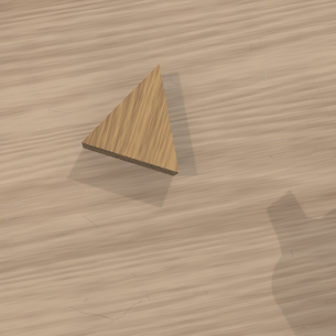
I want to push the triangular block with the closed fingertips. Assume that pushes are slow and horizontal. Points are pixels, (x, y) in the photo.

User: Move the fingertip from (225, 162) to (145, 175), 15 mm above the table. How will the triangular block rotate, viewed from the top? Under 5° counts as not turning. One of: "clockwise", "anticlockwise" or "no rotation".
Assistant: clockwise
